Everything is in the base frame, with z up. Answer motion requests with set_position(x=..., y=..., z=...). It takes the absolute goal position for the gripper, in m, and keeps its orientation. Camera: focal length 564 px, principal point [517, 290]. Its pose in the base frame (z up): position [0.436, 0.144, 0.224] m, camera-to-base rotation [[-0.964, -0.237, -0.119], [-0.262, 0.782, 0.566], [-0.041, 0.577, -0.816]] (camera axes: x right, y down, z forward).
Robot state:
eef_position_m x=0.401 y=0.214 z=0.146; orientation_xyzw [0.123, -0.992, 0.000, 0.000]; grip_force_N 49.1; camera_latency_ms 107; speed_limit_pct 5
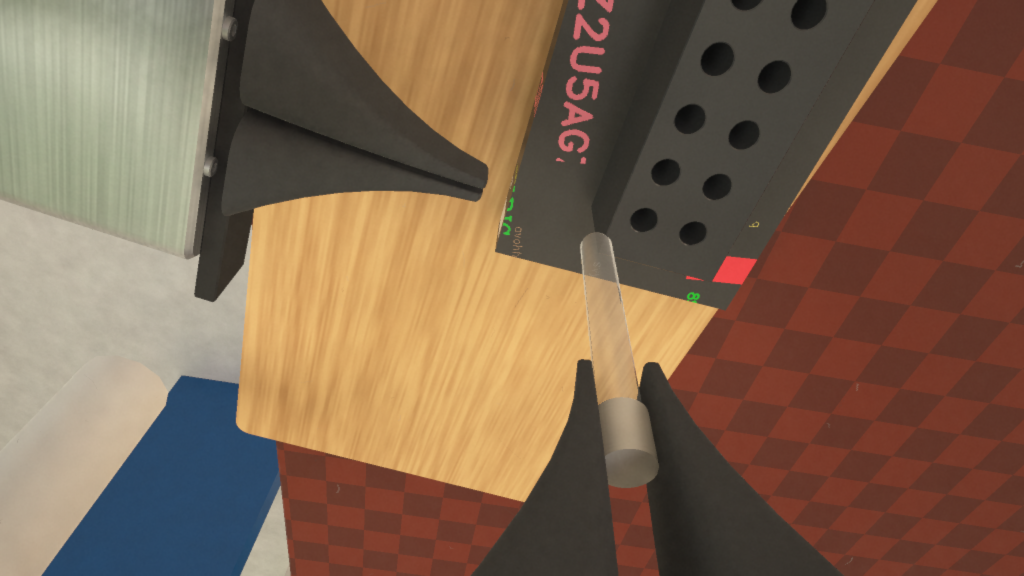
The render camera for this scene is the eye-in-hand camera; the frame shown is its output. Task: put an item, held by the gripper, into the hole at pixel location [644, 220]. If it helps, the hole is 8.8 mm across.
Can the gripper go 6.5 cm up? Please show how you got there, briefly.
Now at x=0.401 y=0.214 z=0.146
Move by x=0.000 y=0.000 z=0.065
x: 0.401 + 0.000 = 0.401
y: 0.214 + 0.000 = 0.214
z: 0.146 + 0.065 = 0.211
Final answer: set_position(x=0.401, y=0.214, z=0.211)

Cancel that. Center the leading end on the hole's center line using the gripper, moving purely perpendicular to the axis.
set_position(x=0.379, y=0.221, z=0.146)
